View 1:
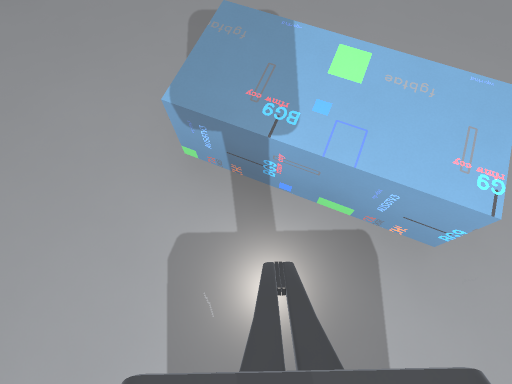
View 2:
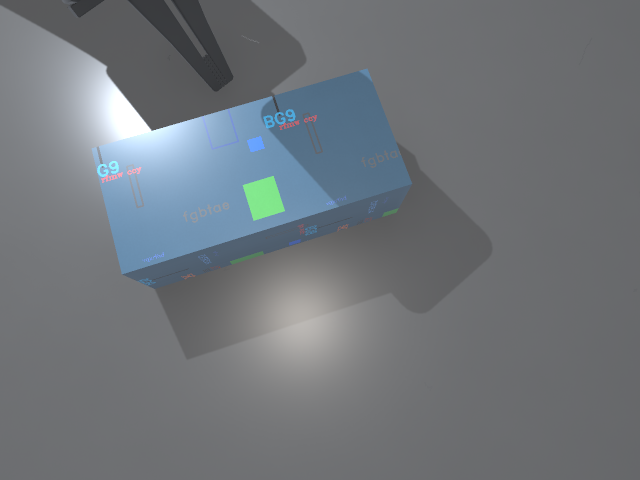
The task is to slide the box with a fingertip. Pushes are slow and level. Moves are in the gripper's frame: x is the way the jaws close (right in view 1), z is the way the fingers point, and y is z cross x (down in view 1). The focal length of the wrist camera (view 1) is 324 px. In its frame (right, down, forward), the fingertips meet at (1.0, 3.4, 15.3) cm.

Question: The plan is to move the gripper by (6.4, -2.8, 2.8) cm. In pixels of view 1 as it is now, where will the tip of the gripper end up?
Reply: (398, 184)

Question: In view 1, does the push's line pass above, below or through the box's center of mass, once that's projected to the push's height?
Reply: Below it

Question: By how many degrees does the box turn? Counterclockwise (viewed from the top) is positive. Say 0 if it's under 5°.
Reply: 18
